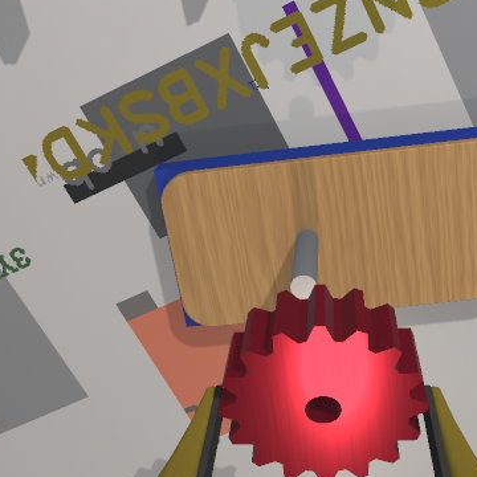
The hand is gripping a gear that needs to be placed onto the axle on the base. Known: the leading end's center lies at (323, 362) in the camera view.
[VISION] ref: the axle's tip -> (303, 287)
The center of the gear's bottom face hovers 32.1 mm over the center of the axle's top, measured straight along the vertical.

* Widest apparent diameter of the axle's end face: 27 px
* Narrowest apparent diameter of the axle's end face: 24 px
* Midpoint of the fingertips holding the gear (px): (323, 396)
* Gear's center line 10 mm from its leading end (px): (323, 394)
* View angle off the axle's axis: 32°
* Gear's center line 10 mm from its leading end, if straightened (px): (322, 391)
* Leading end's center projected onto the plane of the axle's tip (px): (324, 291)
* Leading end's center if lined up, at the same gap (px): (298, 357)
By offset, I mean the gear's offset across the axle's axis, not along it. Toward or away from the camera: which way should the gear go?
Toward the camera
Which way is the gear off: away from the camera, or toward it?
away
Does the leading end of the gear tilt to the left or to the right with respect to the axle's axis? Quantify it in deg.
Left, 1°
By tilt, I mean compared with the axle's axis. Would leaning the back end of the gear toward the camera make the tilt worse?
No
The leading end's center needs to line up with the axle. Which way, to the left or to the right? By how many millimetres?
Left, 6.4 mm
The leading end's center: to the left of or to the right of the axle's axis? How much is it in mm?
Right, 6.4 mm
